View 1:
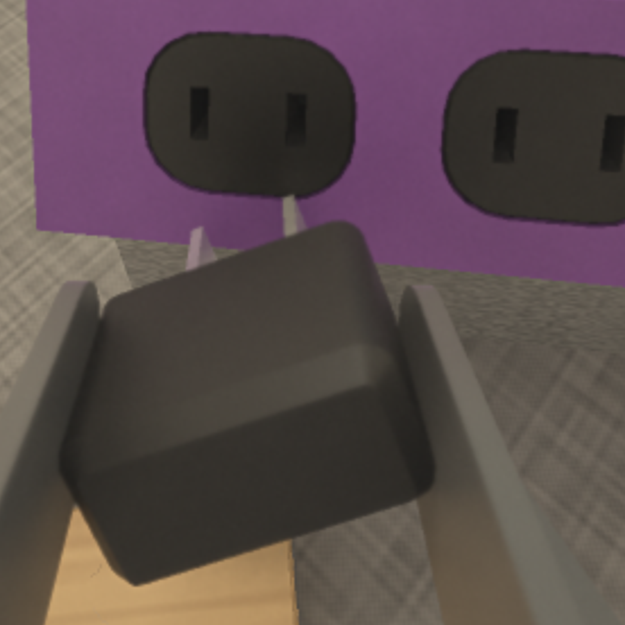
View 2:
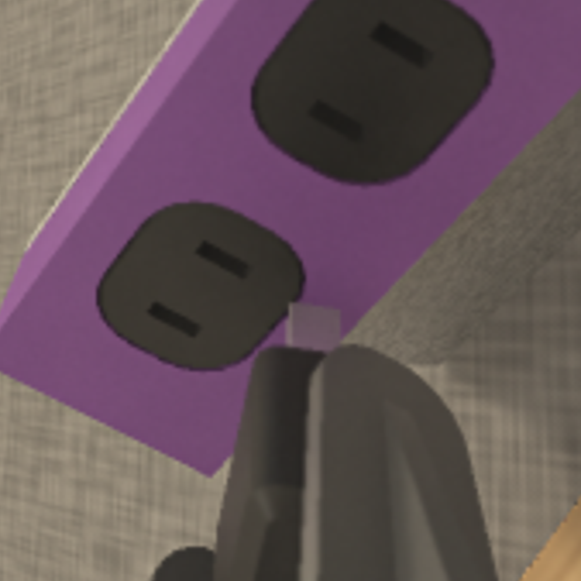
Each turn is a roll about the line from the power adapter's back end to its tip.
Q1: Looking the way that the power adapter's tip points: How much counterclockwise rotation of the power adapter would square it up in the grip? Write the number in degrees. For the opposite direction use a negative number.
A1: -22
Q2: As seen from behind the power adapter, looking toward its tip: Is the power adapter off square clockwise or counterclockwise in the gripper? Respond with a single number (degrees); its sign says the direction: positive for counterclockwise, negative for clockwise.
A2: 22
